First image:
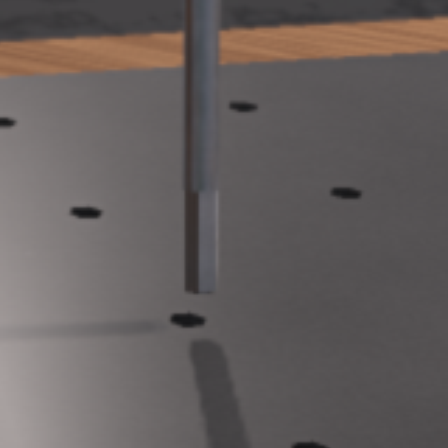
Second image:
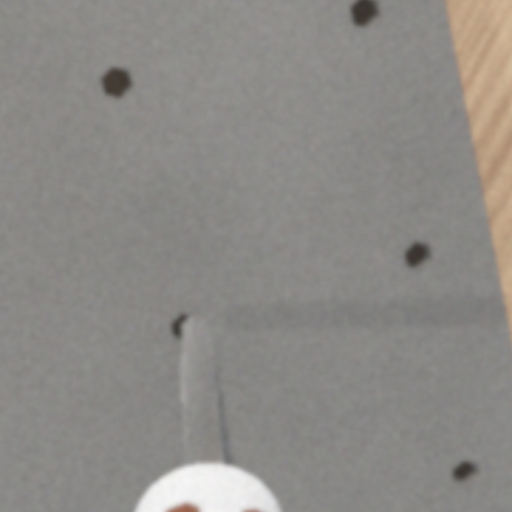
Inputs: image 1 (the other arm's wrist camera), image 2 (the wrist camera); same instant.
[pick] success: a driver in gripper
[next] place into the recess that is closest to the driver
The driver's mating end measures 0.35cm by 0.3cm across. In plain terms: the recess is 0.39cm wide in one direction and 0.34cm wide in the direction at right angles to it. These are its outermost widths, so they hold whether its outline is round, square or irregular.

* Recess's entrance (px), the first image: (187, 320)
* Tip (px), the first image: (200, 290)
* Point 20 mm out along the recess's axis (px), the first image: (201, 125)
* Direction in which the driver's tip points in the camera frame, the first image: [0.01, 0.98, 0.18]
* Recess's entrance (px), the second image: (186, 328)
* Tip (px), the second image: (196, 327)
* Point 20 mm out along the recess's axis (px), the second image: (220, 380)
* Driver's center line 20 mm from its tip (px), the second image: (199, 389)
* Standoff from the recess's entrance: 3.3 mm
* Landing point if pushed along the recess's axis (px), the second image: (190, 320)
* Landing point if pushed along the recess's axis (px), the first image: (198, 322)
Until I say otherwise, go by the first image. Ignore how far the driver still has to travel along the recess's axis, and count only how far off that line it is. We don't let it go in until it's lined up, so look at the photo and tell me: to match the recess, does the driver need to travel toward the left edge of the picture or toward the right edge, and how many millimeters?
Toward the left edge, 1.1 mm
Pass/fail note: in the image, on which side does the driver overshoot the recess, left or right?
Right
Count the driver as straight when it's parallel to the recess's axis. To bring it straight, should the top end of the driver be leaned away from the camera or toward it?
Lean it 9 degrees toward the camera.
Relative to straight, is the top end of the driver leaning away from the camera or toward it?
It leans 9 degrees away from the camera.
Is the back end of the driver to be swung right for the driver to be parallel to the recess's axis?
Yes
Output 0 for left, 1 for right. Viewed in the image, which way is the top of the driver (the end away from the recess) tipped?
0
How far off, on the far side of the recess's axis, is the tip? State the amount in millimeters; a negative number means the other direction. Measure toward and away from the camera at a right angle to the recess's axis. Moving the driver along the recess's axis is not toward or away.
-0.4
